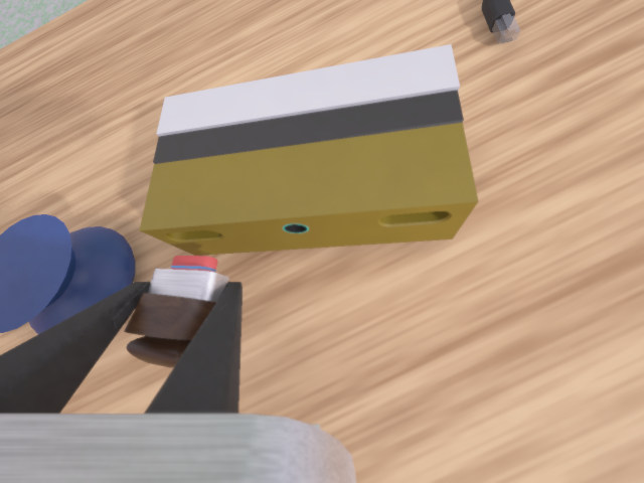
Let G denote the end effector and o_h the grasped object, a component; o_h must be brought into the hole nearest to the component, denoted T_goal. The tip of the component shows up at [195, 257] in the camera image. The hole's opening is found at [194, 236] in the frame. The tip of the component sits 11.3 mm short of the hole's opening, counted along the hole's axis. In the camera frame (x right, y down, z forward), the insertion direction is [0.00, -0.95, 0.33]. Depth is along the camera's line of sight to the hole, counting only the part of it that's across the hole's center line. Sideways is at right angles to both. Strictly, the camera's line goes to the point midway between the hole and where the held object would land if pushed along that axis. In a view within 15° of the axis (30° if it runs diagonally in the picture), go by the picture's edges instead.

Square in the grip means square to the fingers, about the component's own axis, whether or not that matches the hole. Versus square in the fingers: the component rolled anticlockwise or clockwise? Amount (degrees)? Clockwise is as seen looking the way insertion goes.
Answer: anticlockwise, 20.0°

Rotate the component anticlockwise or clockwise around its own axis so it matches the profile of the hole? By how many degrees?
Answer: clockwise, 8.4°

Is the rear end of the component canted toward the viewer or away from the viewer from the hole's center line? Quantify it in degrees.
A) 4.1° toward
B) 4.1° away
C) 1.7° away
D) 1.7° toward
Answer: B

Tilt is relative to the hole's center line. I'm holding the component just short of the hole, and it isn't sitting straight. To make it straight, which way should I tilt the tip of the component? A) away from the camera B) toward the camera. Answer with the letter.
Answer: A

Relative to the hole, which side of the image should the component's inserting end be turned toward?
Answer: Left

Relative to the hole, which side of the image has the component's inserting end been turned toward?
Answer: Right

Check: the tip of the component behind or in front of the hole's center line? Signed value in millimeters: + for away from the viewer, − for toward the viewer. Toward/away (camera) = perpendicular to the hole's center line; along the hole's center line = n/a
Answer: 0.4

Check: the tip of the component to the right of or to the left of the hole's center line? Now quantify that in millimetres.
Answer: right, 2.4 mm

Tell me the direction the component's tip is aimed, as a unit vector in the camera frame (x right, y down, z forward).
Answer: [0.11, -0.95, 0.30]

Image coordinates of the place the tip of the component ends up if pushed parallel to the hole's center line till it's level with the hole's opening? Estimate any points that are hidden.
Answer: [199, 237]
